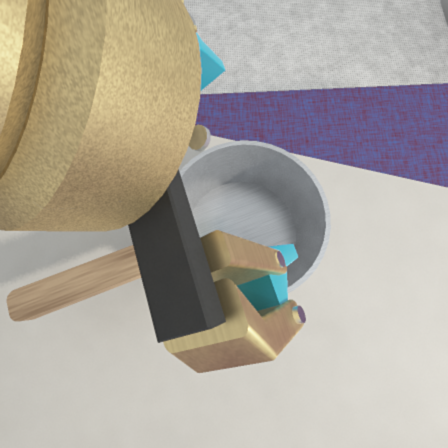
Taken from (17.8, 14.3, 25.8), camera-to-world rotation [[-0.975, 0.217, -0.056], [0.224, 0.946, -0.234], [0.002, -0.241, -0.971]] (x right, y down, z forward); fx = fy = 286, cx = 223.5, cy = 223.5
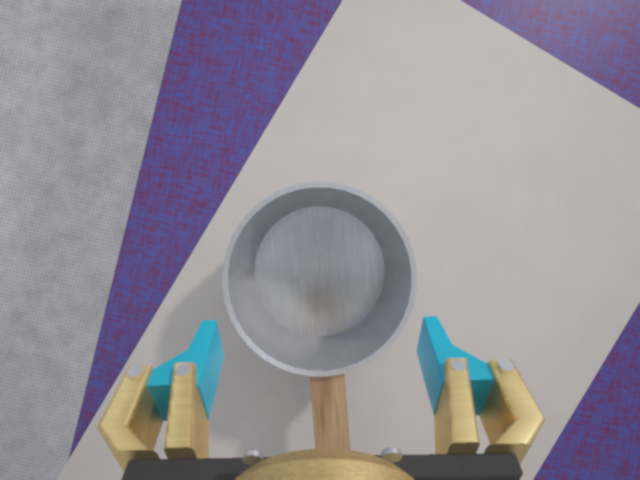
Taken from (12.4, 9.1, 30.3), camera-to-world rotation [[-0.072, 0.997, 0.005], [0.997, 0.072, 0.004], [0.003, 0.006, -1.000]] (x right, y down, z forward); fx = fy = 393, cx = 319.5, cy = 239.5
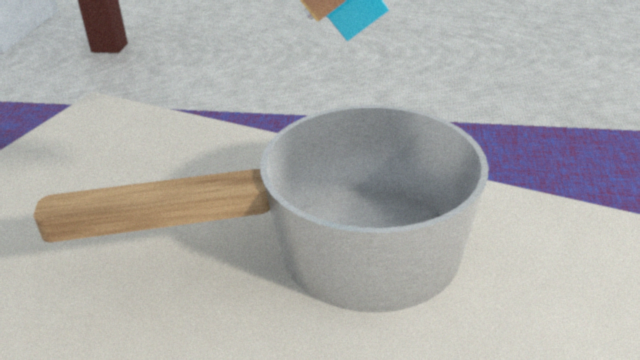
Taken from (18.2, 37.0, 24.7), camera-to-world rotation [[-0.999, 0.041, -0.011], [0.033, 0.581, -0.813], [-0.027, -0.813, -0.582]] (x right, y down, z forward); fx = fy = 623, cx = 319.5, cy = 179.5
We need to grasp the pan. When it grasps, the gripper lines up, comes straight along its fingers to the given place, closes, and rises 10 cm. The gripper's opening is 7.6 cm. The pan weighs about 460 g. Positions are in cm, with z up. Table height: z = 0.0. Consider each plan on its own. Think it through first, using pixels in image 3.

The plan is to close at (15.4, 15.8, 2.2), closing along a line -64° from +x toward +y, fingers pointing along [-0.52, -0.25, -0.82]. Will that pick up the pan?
Open fingertips: (337, 253) and (420, 355)
Their height above the table: 2.2 cm
Way in: a finger hits the pan at (285, 205).
Answer: No.

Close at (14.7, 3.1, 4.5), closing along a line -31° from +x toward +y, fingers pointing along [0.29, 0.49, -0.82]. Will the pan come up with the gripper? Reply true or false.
Open fingertips: (313, 111) and (422, 138)
Their height above the table: 4.5 cm
Way in: a finger hits the pan at (427, 113).
Answer: false
